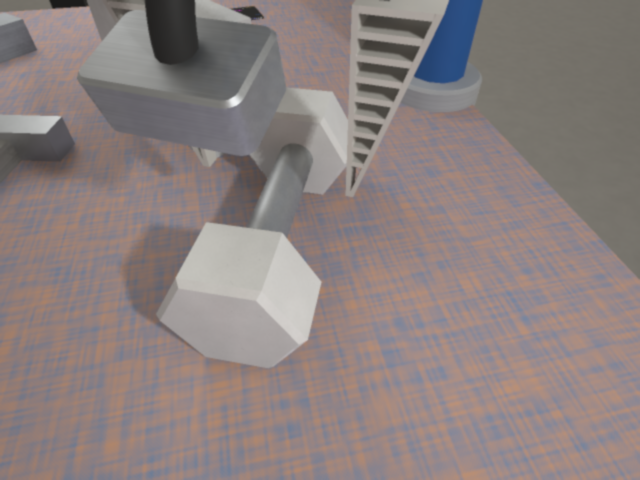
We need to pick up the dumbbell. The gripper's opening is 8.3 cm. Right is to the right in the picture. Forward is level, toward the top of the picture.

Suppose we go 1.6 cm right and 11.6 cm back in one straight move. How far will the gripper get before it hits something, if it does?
About 5.7 cm
